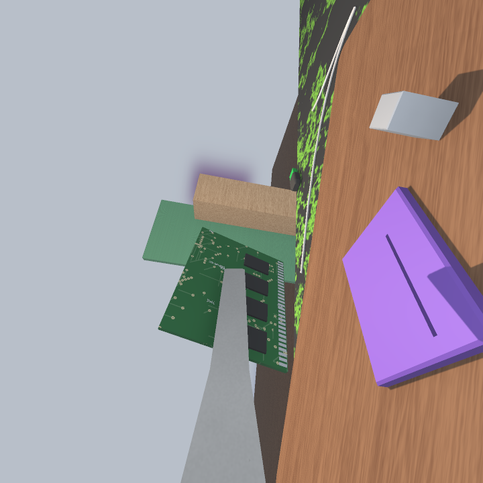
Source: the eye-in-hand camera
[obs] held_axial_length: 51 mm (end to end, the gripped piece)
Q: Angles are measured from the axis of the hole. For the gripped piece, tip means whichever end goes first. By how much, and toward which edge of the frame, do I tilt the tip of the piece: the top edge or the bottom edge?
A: 13.0° toward the top edge

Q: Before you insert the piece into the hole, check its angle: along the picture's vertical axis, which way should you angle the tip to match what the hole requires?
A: Up

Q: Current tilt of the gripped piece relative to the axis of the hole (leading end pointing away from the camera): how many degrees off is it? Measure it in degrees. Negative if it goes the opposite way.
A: 8.5

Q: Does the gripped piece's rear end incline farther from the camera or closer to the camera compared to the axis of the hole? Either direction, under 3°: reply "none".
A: closer

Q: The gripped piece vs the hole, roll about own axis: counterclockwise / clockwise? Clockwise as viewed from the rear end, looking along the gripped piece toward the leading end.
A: counterclockwise

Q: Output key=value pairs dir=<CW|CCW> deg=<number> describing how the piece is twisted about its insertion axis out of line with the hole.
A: dir=CCW deg=8.5

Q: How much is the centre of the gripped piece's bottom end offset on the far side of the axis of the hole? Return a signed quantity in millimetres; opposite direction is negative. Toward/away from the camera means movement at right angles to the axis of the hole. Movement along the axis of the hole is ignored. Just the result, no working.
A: -3.0

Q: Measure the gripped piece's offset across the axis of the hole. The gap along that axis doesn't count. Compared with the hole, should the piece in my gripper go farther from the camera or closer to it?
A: It should go farther from the camera.
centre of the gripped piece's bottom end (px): (284, 306)
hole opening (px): (406, 276)
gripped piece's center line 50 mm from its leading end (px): (186, 267)
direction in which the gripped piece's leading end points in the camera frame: [0.90, 0.40, 0.17]
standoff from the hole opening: 63.6 mm
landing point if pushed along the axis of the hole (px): (408, 324)
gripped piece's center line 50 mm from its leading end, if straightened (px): (180, 290)
